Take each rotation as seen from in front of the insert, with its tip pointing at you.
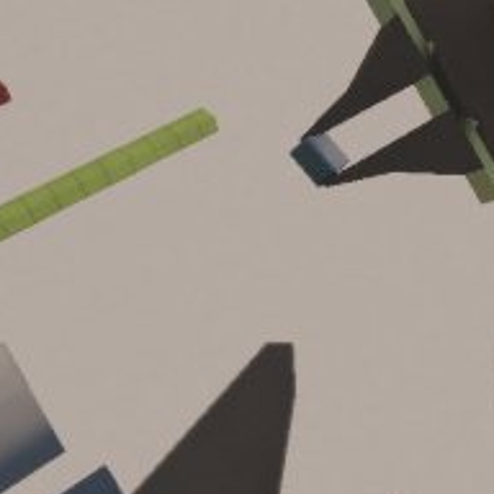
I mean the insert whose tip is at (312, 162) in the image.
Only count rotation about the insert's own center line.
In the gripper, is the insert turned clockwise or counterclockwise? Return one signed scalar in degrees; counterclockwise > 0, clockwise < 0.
11
